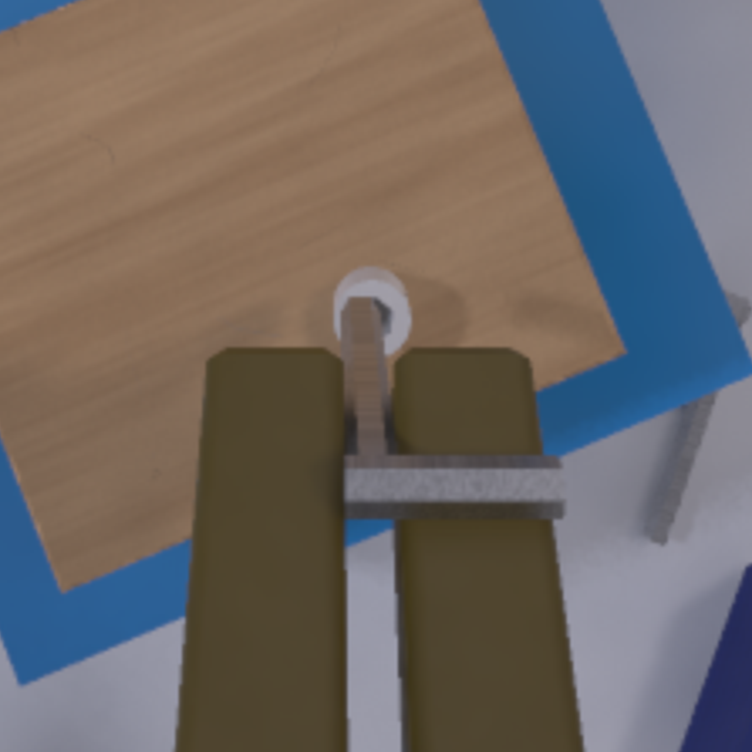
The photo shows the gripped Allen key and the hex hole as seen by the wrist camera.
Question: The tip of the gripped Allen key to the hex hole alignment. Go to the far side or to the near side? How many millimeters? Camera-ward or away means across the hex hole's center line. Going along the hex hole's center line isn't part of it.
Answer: Far side, 4 mm
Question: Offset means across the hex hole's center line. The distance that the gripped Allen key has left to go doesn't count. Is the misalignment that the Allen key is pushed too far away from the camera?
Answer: No
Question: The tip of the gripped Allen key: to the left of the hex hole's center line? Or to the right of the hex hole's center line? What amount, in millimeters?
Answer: Left, 1 mm
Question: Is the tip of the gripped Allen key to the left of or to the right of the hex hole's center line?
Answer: Left
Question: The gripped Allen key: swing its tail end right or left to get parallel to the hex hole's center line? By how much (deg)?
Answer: 0°
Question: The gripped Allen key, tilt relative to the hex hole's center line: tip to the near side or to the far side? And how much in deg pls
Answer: 0°
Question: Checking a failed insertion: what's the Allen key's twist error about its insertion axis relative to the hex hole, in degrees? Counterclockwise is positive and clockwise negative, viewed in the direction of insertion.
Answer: -22°
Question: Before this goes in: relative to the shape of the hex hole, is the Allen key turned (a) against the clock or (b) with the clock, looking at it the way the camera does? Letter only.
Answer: b
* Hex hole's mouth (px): (372, 319)
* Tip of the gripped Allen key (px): (360, 313)
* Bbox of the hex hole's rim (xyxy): [351, 297, 393, 341]
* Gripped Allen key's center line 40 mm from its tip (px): (372, 473)
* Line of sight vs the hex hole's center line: 18°
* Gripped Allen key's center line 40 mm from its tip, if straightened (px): (372, 473)
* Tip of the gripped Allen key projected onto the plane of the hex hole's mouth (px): (358, 287)
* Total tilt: 0°
